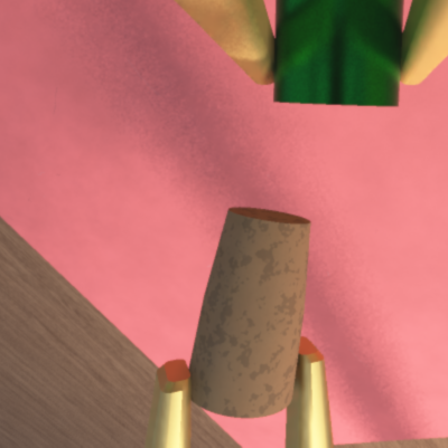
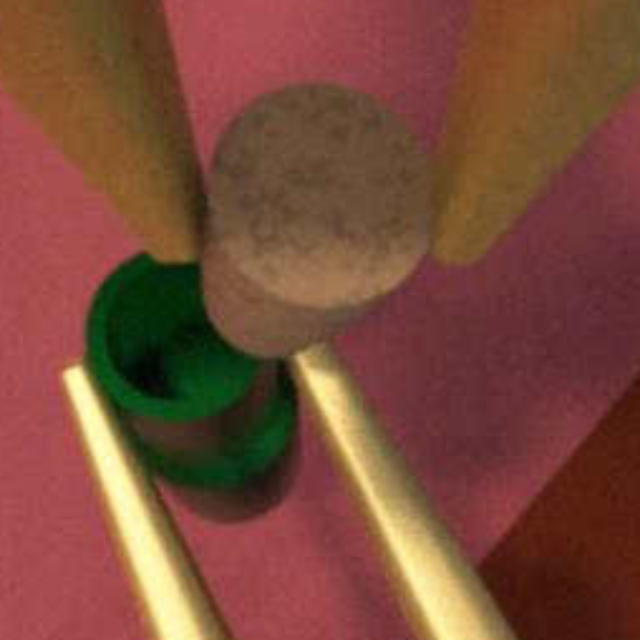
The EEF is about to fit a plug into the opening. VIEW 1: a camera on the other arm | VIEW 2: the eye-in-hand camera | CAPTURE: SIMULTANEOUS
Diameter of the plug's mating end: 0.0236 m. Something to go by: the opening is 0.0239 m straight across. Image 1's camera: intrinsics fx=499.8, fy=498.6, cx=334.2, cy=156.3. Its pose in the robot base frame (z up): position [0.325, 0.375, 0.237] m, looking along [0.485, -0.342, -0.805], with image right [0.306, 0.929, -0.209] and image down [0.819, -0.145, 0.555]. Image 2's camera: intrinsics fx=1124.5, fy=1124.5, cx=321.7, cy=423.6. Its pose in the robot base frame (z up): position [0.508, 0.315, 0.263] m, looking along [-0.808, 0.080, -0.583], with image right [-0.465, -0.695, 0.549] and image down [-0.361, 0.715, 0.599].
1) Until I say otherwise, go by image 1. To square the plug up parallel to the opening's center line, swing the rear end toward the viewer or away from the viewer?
Away
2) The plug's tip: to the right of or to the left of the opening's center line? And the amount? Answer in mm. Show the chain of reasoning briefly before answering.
Tip at (270, 215), opening at (336, 104)
Gap along the axis ≈ 26.4 mm
Pushed straight in, it lands at (272, 102)
Its miss has a component of 63.5 px to the left
Scale that way ≈ 4.23 px/mm
Offset = 63.5 / 4.23 = 15.0 mm
=> 15.0 mm left
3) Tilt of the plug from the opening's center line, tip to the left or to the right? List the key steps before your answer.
Tip at (270, 215)
30 mm back along its center line: (248, 340)
If it were straight, that would be at (267, 336)
The difference has a component of 18.0 px to the left
At about 4.23 px/mm, that's 18.0 / 4.23 = 4.3 mm
Its rear end leans asin(4.3 / 30) = 8° that way, so its tip points to the right
=> Right
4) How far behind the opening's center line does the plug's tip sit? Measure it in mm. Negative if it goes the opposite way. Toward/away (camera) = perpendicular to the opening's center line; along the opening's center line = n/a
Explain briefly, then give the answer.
Image 1: tip at (270, 215), opening at (336, 104)
Image 2: tip at (271, 291), opening at (176, 331)
Let g be the gap along the axis, d the offset away from image 1's camera, and s the offset to the right in image 1
s ≈ -15.0 mm
In image 1 it looks 26.5 mm out along the axis: 1.0 g - 0.01 d = 26.5
In image 2 it looks -0.2 mm out along the axis: 0.29 g + 0.96 d + 0.04 s = -0.2
Solving: g = 26.4 mm, d = -7.6 mm
=> -7.6
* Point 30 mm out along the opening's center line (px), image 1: (331, 223)
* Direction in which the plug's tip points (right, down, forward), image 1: [0.17, -0.99, 0.00]
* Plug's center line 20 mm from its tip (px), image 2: (293, 251)
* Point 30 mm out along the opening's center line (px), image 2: (150, 273)
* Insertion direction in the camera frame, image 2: [-0.01, 0.19, 0.98]
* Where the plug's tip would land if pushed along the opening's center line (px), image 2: (277, 340)
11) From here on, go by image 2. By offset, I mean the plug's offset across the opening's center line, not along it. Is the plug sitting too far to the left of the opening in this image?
No
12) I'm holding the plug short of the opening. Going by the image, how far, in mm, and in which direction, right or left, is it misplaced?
15.7 mm, right
